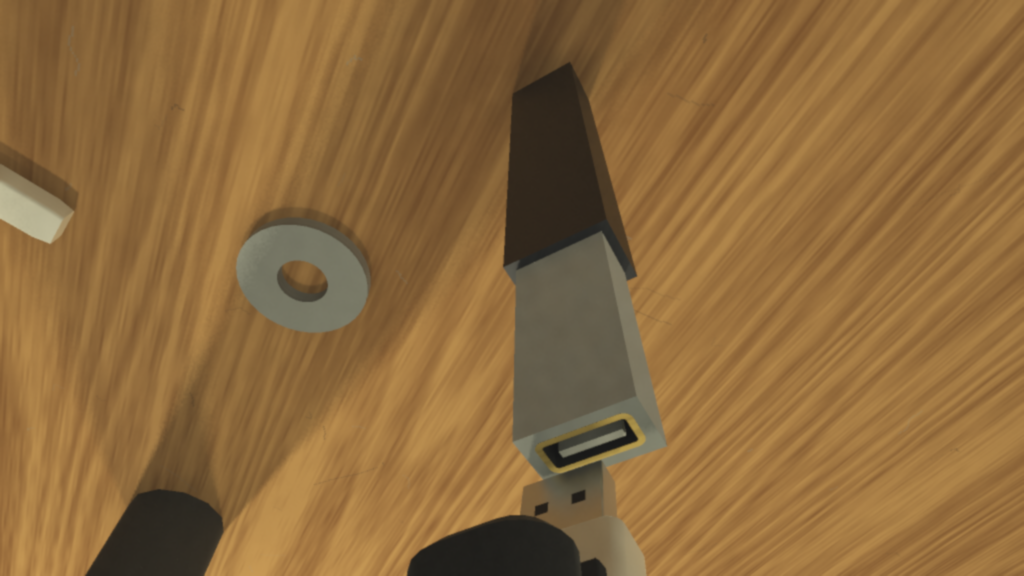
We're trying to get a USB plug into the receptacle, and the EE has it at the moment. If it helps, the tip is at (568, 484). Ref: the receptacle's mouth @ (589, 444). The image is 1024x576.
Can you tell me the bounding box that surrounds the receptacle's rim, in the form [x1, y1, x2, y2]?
[540, 417, 639, 469]

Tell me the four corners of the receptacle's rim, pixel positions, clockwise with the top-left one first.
(540, 447), (624, 417), (639, 440), (557, 469)

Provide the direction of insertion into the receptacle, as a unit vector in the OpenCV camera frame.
[0.02, -0.56, 0.83]

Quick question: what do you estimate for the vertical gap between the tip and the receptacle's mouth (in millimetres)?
2.7 mm

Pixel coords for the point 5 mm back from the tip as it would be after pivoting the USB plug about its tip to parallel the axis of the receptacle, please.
(570, 515)

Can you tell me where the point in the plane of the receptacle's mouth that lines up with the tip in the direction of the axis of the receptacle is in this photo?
(567, 468)

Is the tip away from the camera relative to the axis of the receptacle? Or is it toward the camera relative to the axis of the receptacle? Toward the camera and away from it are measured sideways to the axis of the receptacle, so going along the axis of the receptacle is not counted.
Away

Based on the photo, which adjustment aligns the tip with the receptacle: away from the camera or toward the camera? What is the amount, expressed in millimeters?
Toward, 4.6 mm

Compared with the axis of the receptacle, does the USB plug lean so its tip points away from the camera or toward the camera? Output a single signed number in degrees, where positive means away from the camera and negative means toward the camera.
9.9

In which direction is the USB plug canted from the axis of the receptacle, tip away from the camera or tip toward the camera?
Away

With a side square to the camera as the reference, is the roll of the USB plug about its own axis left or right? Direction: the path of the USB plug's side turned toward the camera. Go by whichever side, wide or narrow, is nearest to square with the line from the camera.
Left
